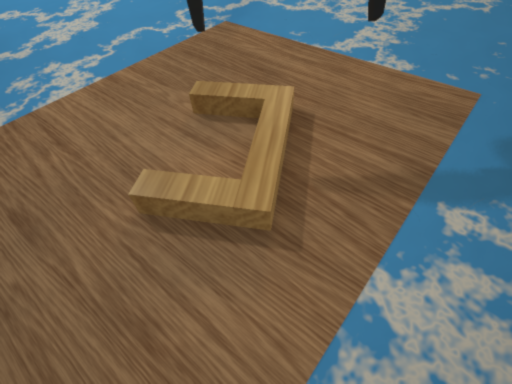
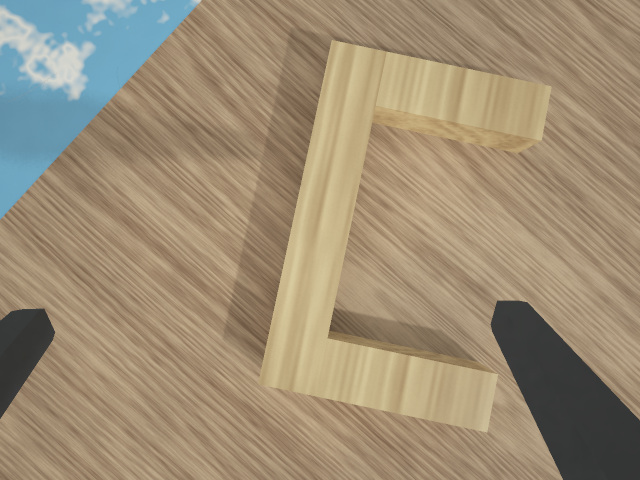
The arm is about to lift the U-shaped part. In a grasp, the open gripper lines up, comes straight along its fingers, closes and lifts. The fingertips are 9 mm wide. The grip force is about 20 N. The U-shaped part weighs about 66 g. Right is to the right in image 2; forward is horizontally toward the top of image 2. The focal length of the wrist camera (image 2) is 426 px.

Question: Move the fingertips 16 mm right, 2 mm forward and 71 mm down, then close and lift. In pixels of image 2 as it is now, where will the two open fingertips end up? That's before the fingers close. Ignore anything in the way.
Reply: (201, 289) and (458, 285)

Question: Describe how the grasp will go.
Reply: It's held firmly, and lifts cleanly.

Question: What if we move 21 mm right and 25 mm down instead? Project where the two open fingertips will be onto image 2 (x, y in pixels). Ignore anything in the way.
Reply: (176, 308) and (527, 302)
